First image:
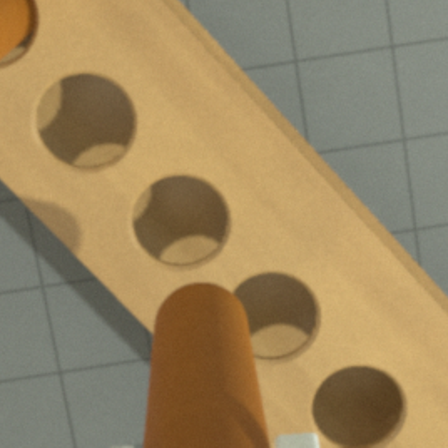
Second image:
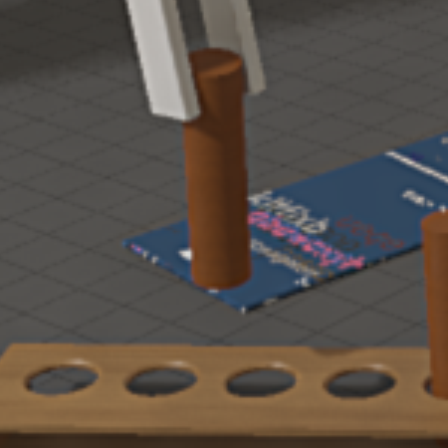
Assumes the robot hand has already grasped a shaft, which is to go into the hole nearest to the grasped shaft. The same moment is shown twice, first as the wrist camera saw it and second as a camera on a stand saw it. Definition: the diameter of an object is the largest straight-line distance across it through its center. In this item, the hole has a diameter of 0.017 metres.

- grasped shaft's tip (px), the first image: [201, 327]
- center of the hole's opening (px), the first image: [179, 222]
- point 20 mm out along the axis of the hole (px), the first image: [173, 268]
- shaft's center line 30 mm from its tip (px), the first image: [204, 412]
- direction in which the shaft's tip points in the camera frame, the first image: [-0.07, -0.06, 1.00]
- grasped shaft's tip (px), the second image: [222, 274]
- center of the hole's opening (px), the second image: [261, 380]
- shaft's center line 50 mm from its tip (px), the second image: [212, 93]
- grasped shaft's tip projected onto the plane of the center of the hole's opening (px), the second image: [231, 378]
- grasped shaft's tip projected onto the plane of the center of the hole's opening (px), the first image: [204, 255]

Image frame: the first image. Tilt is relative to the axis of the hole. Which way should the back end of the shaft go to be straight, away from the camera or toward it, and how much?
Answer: Away from the camera, 7 degrees.

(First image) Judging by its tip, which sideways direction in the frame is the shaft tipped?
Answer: Left

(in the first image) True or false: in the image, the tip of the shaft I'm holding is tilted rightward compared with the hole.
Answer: False

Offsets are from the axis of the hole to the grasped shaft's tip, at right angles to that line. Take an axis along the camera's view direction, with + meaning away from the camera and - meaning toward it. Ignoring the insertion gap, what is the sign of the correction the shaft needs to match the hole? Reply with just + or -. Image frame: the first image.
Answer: -

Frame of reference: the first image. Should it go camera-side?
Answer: Yes.

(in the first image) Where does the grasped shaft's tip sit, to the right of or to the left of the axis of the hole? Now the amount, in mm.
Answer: right, 5.0 mm

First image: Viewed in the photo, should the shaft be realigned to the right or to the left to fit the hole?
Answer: Left
